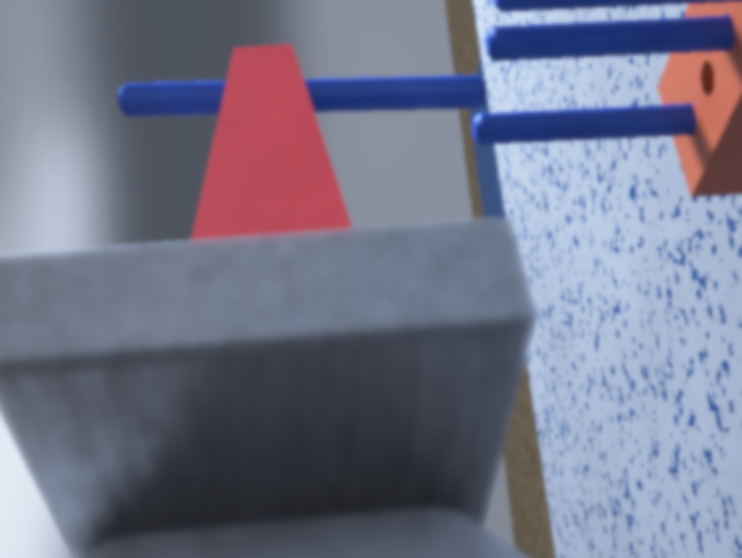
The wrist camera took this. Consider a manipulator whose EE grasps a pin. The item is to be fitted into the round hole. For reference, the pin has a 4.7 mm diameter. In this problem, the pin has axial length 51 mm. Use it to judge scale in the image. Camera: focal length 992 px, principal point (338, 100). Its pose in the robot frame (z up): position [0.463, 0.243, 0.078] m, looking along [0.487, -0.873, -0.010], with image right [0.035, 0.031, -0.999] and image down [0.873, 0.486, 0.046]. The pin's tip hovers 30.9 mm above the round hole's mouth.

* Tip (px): (486, 91)
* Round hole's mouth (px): (707, 78)
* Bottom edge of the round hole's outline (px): (708, 96)
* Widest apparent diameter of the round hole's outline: 36 px
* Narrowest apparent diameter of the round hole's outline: 14 px
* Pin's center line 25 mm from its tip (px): (305, 95)
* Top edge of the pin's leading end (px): (486, 80)
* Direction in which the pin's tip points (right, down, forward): [1.00, -0.02, -0.05]
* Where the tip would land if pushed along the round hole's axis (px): (708, 81)
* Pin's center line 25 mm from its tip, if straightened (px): (305, 100)
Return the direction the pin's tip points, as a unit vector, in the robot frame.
[-0.01, 0.06, -1.00]
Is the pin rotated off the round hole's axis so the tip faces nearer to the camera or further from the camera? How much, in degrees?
3 deg nearer
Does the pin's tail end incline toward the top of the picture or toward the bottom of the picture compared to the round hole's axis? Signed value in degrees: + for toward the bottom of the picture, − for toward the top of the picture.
-1
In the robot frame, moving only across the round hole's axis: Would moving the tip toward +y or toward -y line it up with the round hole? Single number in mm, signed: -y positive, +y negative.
0.5
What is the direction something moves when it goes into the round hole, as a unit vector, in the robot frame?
[0.00, 0.00, -1.00]
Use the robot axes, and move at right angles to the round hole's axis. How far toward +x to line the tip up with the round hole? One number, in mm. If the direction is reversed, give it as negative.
-0.2
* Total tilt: 4 deg
